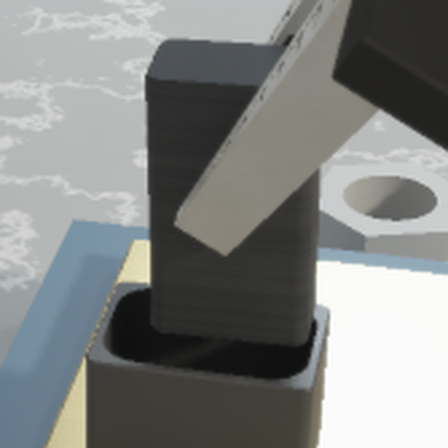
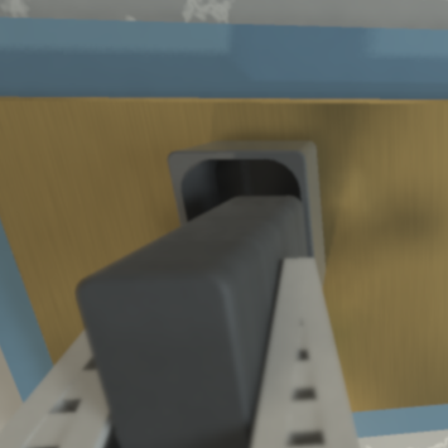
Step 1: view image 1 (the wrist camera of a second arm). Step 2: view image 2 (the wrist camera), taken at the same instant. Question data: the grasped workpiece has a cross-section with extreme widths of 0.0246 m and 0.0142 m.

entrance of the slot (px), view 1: (210,332)
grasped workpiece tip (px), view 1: (234,315)
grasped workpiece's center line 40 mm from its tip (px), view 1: (235,94)
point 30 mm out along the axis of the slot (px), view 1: (217,164)
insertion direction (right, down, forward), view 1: [0.02, 0.85, 0.53]
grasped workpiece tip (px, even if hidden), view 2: (272,256)
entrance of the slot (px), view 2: (249,242)
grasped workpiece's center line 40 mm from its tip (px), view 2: (192,361)
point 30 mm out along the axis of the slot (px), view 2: (199,307)
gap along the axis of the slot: 1 mm
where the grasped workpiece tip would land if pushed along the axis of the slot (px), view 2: (273,255)
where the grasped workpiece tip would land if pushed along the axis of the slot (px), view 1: (234,320)
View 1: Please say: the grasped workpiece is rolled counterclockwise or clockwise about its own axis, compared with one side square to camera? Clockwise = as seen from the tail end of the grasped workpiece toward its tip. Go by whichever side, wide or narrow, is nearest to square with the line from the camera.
clockwise
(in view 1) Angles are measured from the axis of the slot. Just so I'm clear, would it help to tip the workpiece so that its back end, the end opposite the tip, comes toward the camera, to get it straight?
No
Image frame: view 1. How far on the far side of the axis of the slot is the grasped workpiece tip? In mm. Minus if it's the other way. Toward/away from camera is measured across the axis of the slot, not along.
4
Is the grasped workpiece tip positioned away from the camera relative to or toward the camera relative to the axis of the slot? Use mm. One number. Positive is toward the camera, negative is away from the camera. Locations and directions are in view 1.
-4
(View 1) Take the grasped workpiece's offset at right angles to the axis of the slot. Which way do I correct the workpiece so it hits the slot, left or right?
left
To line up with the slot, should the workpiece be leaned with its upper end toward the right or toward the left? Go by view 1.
Its upper end should be leaned toward the right.
